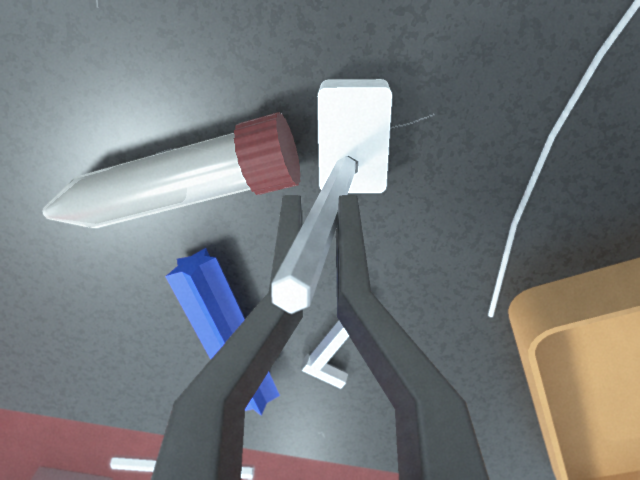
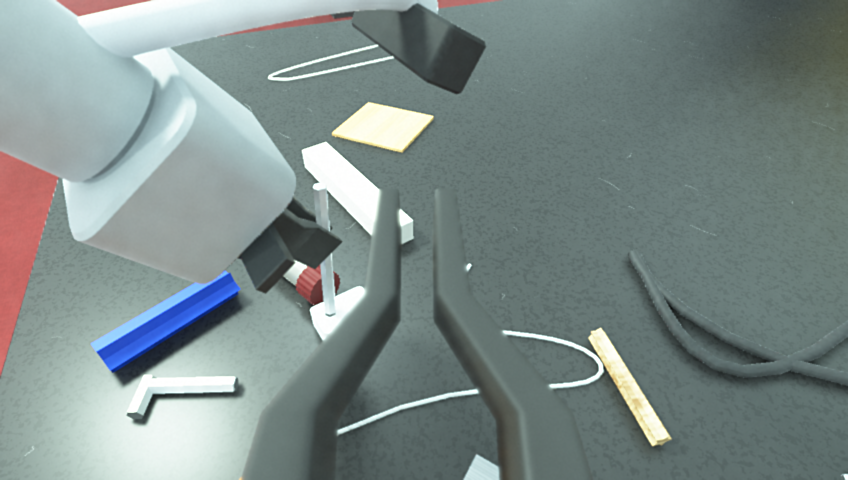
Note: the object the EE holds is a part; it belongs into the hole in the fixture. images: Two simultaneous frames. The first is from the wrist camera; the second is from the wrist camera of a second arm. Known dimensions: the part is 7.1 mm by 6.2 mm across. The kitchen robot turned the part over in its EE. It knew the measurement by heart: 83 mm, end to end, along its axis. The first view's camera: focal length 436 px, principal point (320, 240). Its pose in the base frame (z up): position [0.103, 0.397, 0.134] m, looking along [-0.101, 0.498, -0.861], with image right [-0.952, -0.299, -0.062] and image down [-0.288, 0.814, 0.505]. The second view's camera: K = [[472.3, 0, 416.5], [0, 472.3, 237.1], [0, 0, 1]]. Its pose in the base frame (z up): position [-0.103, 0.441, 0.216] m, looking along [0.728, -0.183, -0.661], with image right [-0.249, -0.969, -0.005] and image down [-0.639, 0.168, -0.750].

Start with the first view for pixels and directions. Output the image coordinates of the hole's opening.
(348, 166)
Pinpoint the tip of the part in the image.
(346, 166)
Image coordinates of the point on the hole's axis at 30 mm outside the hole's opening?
(347, 206)
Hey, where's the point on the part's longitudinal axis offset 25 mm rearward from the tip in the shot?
(336, 188)
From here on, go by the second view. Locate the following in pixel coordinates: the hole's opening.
(330, 312)
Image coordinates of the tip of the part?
(330, 311)
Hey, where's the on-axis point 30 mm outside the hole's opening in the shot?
(323, 277)
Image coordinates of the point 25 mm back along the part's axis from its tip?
(327, 277)
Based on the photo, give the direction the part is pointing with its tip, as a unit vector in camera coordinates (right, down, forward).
[-0.04, 0.84, 0.55]
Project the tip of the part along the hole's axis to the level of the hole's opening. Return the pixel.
(330, 311)
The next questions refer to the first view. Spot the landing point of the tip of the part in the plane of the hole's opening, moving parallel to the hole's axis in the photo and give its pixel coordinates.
(346, 165)
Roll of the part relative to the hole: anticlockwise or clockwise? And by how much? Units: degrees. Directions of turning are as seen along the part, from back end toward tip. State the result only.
1° clockwise
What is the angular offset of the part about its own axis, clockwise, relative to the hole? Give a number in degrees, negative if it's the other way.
1
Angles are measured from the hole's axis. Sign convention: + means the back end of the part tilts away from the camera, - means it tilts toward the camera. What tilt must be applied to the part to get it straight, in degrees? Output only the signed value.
+6
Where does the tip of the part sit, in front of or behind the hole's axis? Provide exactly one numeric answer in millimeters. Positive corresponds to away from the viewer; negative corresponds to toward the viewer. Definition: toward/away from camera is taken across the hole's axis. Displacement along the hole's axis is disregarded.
-0.4
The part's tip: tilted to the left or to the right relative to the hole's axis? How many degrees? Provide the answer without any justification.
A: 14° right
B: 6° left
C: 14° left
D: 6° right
D
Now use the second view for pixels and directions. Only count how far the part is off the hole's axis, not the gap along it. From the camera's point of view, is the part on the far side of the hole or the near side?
The far side
